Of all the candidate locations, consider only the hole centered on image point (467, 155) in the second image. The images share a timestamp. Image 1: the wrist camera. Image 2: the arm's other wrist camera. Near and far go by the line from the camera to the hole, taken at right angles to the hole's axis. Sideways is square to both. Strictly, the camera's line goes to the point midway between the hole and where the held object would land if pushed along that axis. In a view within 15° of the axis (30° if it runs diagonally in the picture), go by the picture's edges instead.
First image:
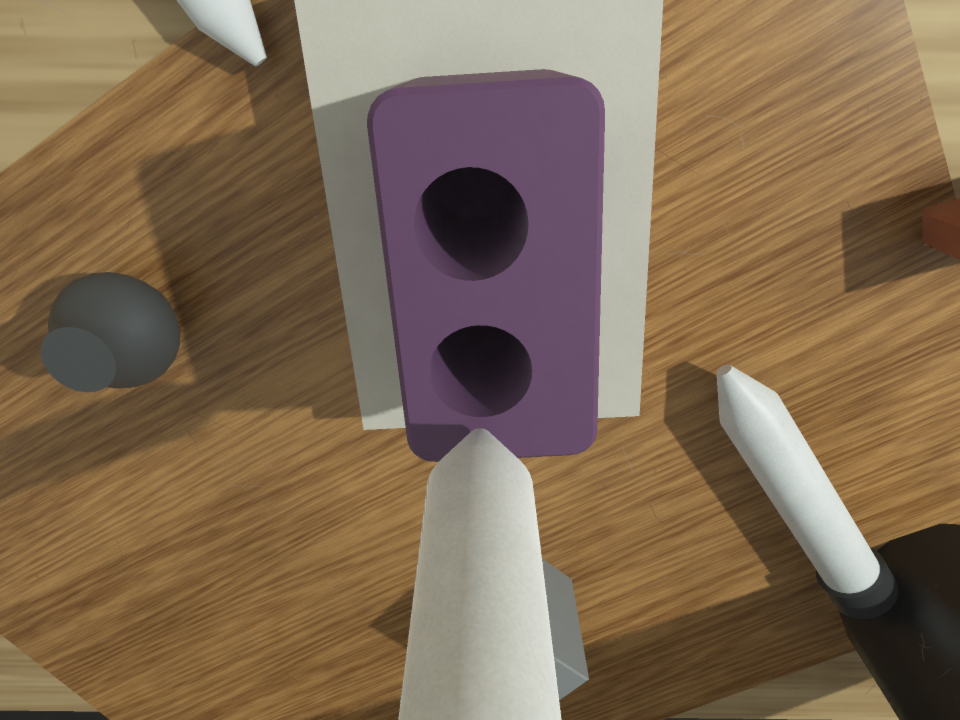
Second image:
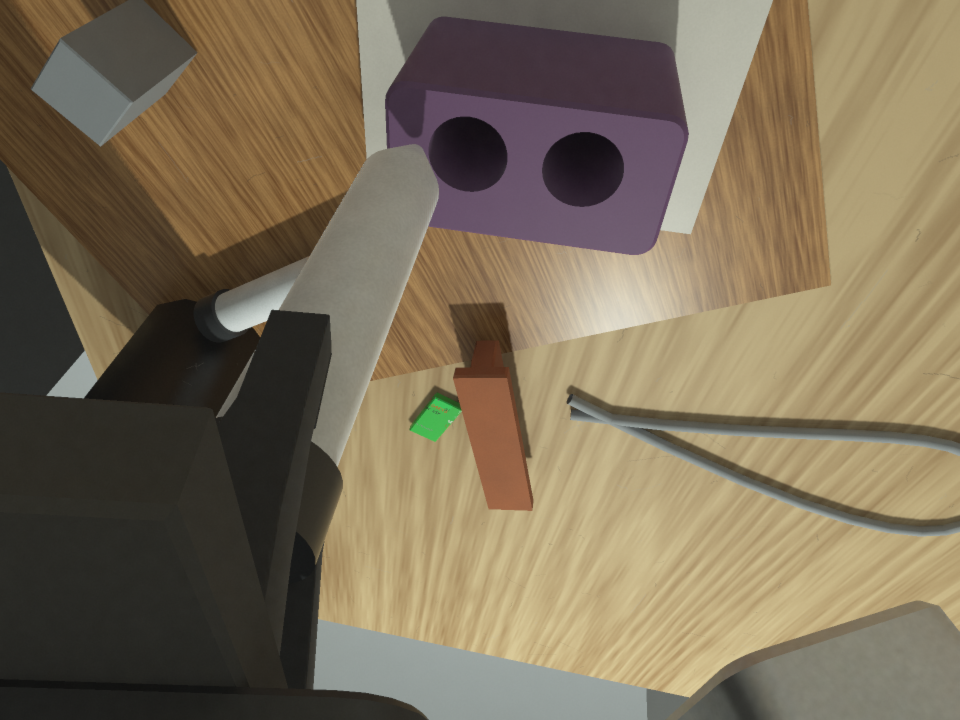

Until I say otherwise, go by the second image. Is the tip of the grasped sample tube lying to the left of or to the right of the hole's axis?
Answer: left
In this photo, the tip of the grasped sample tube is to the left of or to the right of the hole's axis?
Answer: left
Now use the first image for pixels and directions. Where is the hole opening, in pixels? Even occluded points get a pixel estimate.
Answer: [480, 372]
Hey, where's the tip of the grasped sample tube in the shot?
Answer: [480, 438]
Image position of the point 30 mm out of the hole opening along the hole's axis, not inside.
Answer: [480, 447]
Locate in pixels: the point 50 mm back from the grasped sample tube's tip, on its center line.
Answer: [480, 610]
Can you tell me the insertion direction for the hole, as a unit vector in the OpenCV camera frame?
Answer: [0.00, -0.43, 0.90]
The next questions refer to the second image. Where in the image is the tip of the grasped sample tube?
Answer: [415, 152]
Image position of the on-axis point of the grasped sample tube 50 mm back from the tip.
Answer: [367, 254]
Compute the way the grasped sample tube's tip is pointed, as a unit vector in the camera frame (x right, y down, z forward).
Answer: [0.15, -0.69, 0.71]
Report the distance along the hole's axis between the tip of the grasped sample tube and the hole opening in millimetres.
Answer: 4 mm
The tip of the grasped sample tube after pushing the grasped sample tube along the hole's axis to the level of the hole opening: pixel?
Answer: [418, 145]
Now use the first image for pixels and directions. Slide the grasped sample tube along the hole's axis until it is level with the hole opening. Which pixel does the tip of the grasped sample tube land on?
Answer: [480, 428]
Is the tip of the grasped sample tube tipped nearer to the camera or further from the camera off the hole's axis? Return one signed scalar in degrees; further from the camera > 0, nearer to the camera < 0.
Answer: 0
